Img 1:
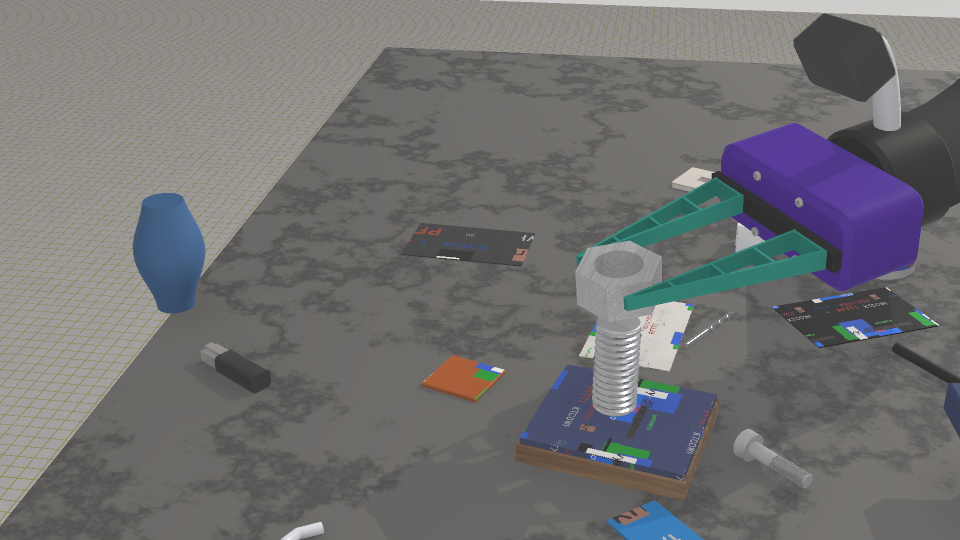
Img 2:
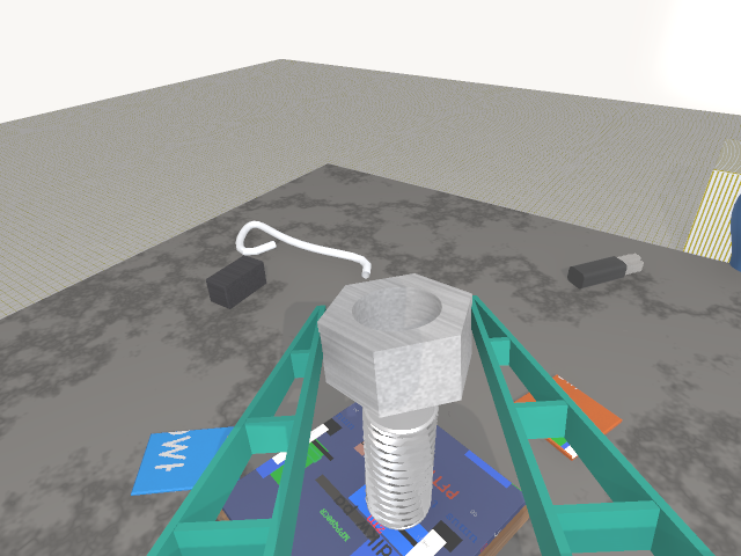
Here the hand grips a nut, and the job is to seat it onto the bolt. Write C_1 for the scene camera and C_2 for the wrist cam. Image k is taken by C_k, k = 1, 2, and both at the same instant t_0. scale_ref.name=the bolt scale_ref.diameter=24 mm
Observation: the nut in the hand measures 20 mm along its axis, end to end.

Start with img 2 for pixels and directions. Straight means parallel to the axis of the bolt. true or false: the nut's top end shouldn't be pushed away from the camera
true
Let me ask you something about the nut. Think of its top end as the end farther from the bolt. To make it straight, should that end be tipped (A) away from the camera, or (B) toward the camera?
B
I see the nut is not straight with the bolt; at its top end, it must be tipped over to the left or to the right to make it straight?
It must be tipped to the right.
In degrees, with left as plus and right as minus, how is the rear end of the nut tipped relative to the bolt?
+4°
